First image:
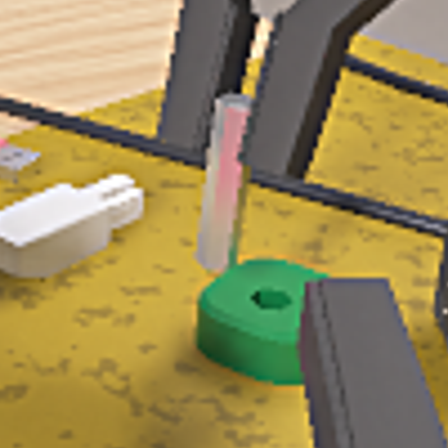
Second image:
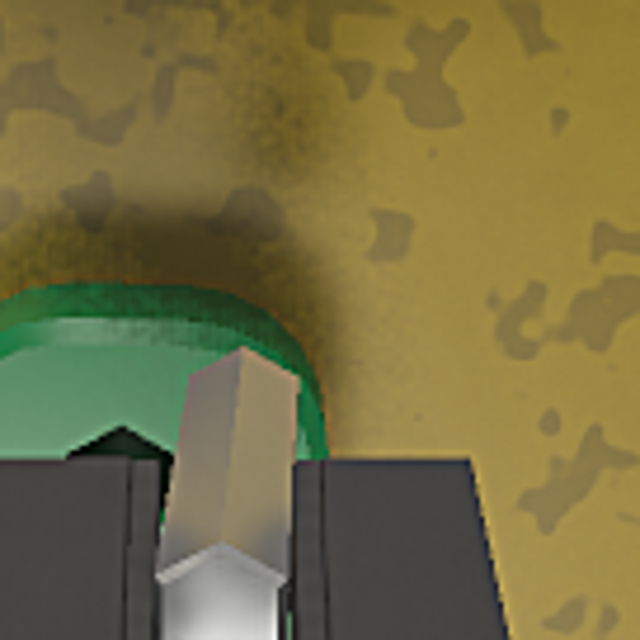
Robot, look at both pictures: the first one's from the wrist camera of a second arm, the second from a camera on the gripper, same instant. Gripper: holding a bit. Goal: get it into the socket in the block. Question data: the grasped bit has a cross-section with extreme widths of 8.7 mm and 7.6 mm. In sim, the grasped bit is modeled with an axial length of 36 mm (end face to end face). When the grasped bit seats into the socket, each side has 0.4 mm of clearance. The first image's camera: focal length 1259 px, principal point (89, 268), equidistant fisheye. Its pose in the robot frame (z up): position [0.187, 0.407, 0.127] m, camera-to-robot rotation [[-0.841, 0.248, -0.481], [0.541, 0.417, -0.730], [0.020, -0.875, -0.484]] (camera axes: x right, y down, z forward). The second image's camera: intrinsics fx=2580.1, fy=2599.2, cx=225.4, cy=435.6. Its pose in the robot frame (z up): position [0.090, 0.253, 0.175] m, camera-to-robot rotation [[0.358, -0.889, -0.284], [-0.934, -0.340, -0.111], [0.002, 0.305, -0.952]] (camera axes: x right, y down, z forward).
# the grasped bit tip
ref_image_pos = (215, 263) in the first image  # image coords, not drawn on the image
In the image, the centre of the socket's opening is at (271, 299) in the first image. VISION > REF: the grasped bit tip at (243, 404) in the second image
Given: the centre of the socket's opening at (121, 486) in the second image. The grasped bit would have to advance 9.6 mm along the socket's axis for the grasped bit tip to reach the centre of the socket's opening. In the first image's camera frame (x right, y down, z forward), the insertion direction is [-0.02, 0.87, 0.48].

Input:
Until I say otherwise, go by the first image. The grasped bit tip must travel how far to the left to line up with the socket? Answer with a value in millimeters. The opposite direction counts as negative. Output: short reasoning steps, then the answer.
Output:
Tip at (215, 263), socket at (271, 299)
Gap along the axis ≈ 9.6 mm
Pushed straight in, it lands at (212, 303)
Its miss has a component of 58.0 px to the left
Scale that way ≈ 4.75 px/mm
Offset = 58.0 / 4.75 = 12.2 mm
=> -12.2
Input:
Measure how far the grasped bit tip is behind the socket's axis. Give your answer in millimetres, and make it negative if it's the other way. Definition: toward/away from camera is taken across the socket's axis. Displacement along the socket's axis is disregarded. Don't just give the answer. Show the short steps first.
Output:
The first image: tip at (215, 263), socket at (271, 299)
The second image: tip at (243, 404), socket at (121, 486)
Let g be the gap along the axis, d the offset away from the first image's camera, and s the offset to the right in the first image
s ≈ -12.2 mm
In the first image it looks 6.1 mm out along the axis: 0.87 g + 0.5 d + 0.01 s = 6.1
In the second image it looks -6.5 mm out along the axis: 0.33 g + 0.78 d + 0.53 s = -6.5
Solving: g = 9.5 mm, d = -4.1 mm
=> -4.1
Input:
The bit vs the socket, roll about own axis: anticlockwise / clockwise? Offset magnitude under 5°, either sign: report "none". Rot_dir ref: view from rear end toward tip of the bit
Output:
none
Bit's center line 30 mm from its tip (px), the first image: (234, 128)
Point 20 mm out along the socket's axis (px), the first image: (279, 214)
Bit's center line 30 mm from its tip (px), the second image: (225, 574)
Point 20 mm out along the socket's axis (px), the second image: (110, 584)
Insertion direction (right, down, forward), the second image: [0.00, -0.31, 0.95]
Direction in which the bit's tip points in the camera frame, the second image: [0.04, -0.34, 0.94]
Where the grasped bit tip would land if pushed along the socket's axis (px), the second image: (242, 365)
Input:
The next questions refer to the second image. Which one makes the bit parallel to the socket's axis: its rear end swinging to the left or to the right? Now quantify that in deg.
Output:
Right, 2°
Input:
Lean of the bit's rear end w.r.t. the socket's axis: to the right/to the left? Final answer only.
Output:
Left
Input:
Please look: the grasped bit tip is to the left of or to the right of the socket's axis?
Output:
Right
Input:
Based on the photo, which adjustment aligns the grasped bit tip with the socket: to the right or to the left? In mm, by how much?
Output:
Left, 8.5 mm
